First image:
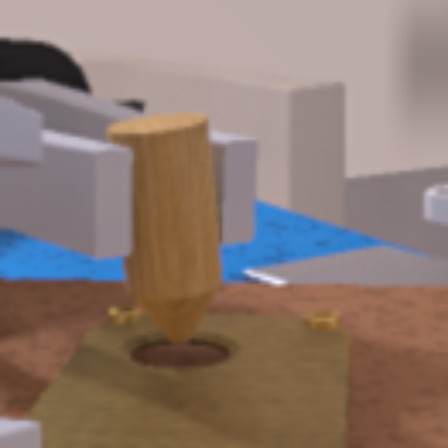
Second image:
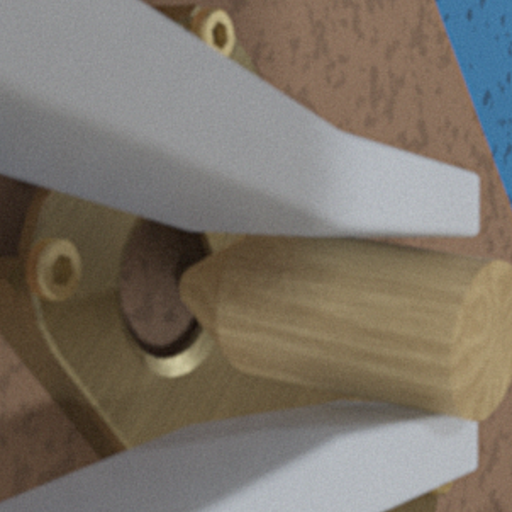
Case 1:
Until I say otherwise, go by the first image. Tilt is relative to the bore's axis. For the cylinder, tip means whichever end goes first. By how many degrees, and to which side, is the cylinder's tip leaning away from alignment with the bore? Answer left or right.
4 degrees, right
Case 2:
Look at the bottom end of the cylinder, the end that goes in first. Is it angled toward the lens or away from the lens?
away
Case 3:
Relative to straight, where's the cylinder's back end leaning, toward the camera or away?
It's leaning toward the camera.
